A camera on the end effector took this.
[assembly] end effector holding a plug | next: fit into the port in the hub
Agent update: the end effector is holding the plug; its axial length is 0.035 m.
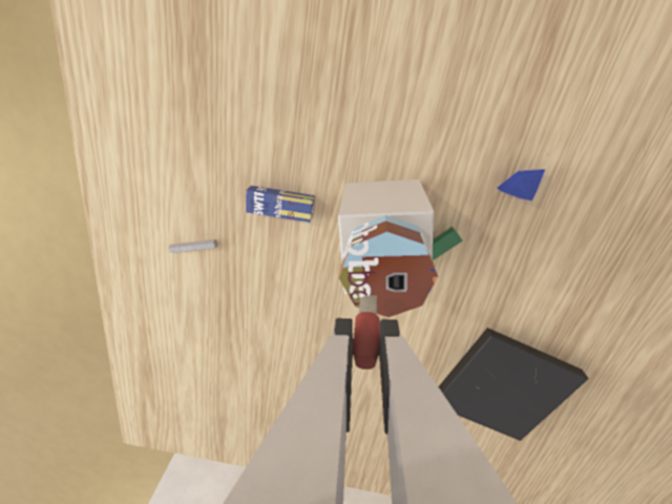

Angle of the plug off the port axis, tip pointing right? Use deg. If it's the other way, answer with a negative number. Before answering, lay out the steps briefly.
Tip at [368, 302]
30 mm back along its center line: [365, 352]
If it were straight, that would be at [367, 346]
The difference has a component of 2.6 px left
At about 2.63 px/mm, that's 2.6 / 2.63 = 1.0 mm
Its rear end leans asin(1.0 / 30) = 2° that way, so its tip points right
So: 2
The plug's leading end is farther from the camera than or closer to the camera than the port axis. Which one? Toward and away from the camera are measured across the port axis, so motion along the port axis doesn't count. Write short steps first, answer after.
Tip at [368, 302], port at [396, 282]
Gap along the axis ≈ 12.2 mm
Pushed straight in, it lands at [368, 287]
Its miss has a component of 4.2 px farther from the camera
Scale that way ≈ 1.78 px/mm
Offset = 4.2 / 1.78 = 2.4 mm
So: farther
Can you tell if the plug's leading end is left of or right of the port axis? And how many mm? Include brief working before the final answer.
Tip at [368, 302], port at [396, 282]
Gap along the axis ≈ 12.2 mm
Pushed straight in, it lands at [368, 287]
Its miss has a component of 28.1 px left
Scale that way ≈ 2.09 px/mm
Offset = 28.1 / 2.09 = 13.4 mm
So: left, 13.4 mm
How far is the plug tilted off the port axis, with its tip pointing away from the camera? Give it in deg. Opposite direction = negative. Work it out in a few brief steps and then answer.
If it were straight, the plug would be seen about 34° from end-on
It's seen about 40° from end-on
Its rear end leans 40 - 34 = 6° farther from the camera, so its tip points closer to the camera
So: -6
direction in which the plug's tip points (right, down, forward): [0.12, -0.52, 0.85]
